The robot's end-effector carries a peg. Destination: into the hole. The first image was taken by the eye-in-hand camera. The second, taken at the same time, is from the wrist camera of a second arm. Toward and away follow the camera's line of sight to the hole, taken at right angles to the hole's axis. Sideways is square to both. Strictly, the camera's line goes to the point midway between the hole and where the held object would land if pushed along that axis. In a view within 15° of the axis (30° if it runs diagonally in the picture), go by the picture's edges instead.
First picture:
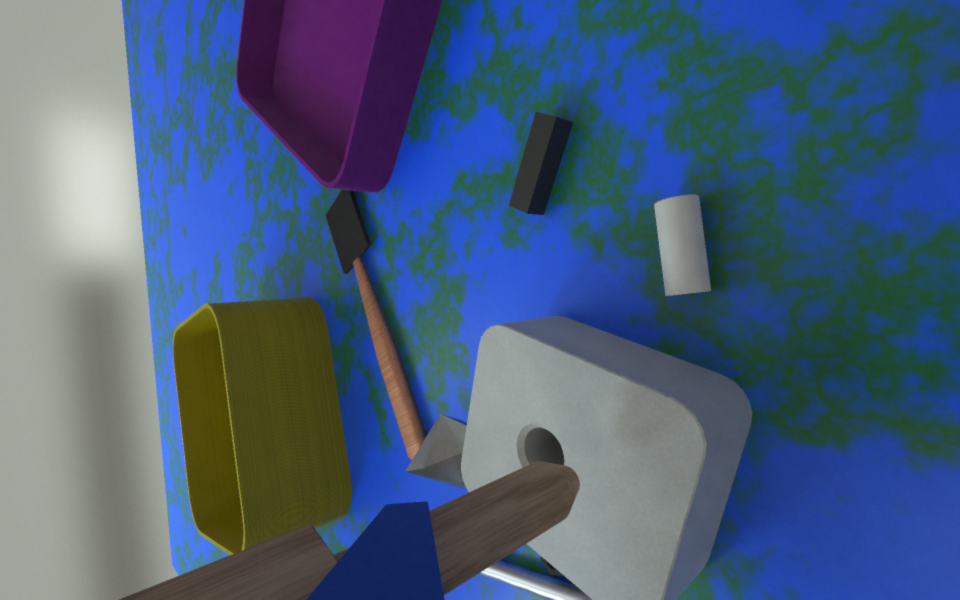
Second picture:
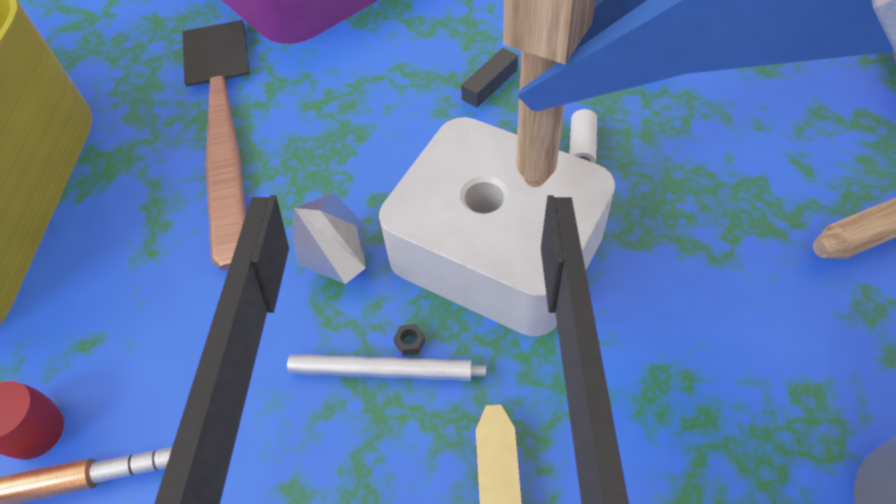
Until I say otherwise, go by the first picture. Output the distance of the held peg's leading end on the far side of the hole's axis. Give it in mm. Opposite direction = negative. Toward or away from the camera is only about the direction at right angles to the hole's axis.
-15.2
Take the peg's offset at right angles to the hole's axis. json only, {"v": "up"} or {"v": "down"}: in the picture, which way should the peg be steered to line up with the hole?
{"v": "up"}
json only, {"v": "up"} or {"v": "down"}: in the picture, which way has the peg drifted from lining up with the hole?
{"v": "down"}
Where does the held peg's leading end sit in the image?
(567, 480)
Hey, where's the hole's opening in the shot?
(539, 454)
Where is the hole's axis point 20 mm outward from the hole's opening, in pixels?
(489, 477)
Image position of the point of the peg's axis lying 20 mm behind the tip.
(510, 510)
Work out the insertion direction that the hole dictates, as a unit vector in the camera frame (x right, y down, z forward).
[0.74, -0.06, 0.67]
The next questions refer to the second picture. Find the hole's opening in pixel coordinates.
(484, 194)
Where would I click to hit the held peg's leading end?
(534, 179)
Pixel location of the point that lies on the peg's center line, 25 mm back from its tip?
(539, 127)
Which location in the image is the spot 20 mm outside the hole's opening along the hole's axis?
(483, 156)
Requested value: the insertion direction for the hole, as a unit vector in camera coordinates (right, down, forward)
[0.04, 0.56, 0.83]
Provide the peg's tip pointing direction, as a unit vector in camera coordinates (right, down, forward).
[0.04, 0.56, 0.83]
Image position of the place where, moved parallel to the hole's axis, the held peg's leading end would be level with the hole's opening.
(533, 199)
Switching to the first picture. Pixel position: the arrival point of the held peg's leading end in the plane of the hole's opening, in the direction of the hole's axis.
(593, 466)
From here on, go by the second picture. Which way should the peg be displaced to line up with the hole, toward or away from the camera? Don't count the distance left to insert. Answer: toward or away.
away
